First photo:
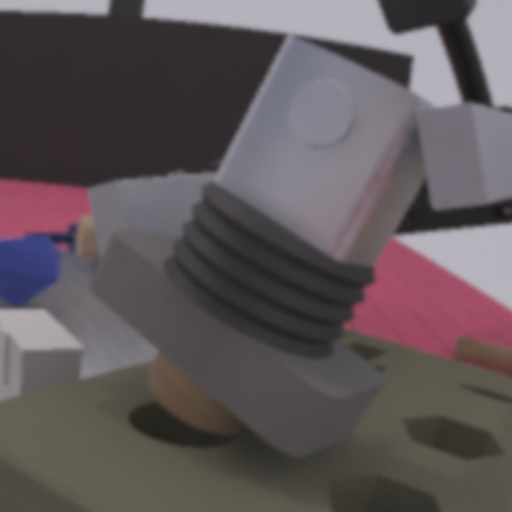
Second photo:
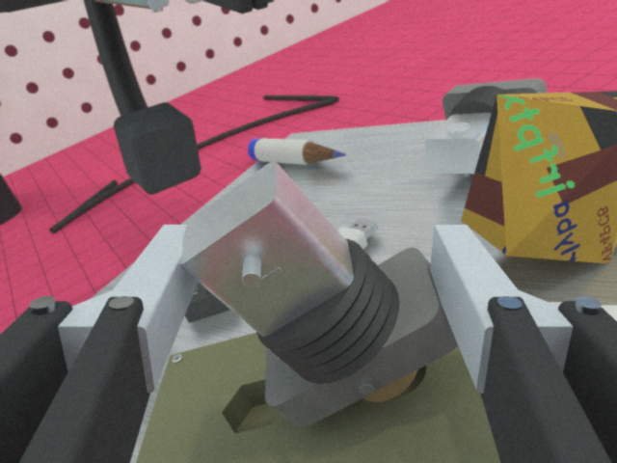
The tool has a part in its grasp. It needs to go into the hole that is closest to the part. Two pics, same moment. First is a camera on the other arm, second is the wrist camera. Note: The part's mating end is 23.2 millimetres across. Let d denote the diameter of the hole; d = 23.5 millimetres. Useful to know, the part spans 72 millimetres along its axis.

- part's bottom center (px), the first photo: [196, 399]
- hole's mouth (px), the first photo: [185, 422]
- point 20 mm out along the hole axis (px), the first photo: [198, 328]
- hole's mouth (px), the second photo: [389, 371]
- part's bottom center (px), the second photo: [387, 368]
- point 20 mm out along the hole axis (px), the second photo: [372, 322]
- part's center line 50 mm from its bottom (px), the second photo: [284, 267]
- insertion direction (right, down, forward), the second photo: [0.31, 0.83, 0.47]
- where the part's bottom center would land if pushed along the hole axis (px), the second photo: [390, 378]
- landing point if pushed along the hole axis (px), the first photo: [194, 418]
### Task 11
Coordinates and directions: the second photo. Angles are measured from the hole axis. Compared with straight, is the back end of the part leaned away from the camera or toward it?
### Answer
Toward the camera
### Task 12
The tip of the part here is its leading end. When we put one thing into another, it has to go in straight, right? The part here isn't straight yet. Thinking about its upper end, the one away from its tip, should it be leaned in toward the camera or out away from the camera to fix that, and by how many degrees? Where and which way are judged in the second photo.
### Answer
Out away from the camera, 3.9 degrees.
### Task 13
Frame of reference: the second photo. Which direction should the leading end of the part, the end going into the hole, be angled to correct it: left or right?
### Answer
left
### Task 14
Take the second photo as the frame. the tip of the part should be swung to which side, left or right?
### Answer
left
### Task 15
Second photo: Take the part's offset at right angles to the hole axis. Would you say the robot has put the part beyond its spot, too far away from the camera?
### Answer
No
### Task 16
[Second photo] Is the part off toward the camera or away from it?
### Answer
toward
